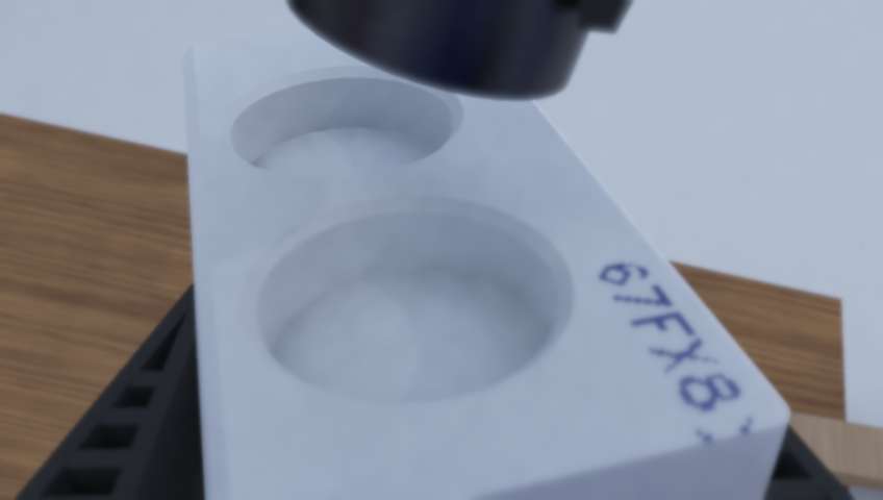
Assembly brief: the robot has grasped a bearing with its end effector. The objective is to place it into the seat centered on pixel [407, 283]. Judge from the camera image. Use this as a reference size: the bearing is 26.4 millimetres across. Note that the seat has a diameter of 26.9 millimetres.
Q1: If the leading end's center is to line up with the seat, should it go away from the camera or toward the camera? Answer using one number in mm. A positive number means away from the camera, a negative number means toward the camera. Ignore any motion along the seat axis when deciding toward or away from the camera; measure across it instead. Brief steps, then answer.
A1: Leading end at (431, 28), seat at (407, 283)
Gap along the axis ≈ 18.0 mm
Pushed straight in, it lands at (435, 198)
Its miss has a component of 83.4 px away from the camera
Scale that way ≈ 6.03 px/mm
Offset = 83.4 / 6.03 = 13.8 mm
Final answer: -13.8
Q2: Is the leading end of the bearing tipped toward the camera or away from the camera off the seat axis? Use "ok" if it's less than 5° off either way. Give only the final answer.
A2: ok
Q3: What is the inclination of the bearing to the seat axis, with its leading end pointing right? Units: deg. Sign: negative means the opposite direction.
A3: -18
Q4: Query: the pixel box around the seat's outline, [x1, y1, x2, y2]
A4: [253, 202, 560, 392]
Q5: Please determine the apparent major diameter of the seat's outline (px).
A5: 307 px
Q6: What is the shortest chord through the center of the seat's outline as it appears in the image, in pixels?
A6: 190 px
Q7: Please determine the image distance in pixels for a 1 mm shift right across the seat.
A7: 11.3
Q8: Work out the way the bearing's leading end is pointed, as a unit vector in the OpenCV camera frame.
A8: [-0.29, 0.80, 0.53]
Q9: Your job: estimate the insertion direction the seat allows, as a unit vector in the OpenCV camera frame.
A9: [0.02, 0.81, 0.58]
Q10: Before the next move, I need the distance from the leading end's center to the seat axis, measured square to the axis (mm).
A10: 14.1 mm
